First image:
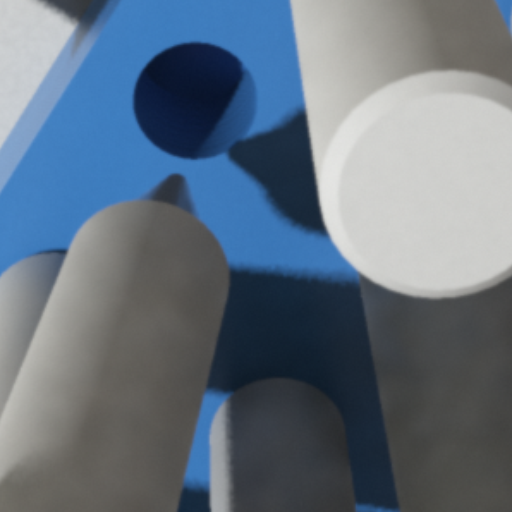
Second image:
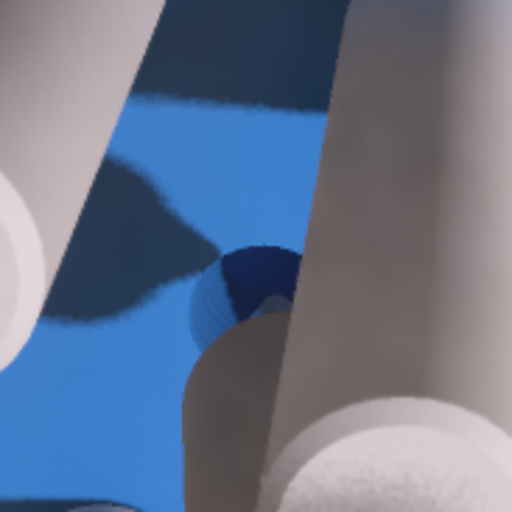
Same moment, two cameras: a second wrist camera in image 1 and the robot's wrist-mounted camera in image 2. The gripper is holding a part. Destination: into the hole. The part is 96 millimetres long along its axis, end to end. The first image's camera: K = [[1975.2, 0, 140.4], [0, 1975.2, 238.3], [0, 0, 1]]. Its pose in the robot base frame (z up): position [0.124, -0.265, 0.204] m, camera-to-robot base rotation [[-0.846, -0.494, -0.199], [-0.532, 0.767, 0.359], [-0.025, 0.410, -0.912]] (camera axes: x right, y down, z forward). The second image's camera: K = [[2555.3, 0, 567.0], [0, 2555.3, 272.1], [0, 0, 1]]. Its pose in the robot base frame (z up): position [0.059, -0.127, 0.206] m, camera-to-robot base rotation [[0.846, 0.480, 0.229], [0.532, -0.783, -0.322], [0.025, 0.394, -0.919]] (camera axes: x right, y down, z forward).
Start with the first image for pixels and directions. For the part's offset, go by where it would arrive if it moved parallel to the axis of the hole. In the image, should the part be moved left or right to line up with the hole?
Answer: Right
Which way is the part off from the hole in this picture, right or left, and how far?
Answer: Left, 1.8 mm
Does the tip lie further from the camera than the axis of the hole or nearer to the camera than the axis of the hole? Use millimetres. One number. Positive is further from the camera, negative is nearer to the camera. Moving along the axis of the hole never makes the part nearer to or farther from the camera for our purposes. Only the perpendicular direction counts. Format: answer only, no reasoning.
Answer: 4.9
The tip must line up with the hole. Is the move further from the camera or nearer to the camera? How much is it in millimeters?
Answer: 4.9 mm nearer
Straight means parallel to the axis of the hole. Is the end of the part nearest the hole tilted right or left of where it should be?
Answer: right
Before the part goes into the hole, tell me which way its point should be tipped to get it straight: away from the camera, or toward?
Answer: Away
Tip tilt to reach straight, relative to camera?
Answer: 2° away from the camera.
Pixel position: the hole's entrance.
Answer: (195, 101)
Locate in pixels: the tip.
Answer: (176, 184)
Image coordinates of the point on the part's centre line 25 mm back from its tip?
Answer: (136, 308)
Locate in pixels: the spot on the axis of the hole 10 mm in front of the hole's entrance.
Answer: (195, 138)
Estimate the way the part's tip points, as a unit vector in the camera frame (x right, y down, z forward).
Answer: [0.15, -0.44, 0.88]
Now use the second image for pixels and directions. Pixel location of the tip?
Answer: (275, 309)
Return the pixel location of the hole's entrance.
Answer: (266, 317)
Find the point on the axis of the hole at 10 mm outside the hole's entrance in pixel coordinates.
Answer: (255, 371)
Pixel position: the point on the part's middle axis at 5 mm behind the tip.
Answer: (278, 334)
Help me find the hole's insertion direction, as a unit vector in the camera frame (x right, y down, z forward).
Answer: [-0.03, -0.39, 0.92]
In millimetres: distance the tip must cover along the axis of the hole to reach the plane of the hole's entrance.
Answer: 9.6 mm
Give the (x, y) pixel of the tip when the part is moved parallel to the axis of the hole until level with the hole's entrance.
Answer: (285, 260)
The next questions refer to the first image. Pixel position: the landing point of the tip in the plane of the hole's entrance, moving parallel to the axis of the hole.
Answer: (177, 147)
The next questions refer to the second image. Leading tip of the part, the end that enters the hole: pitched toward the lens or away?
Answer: Away
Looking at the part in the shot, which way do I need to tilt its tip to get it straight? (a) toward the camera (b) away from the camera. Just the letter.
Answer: a
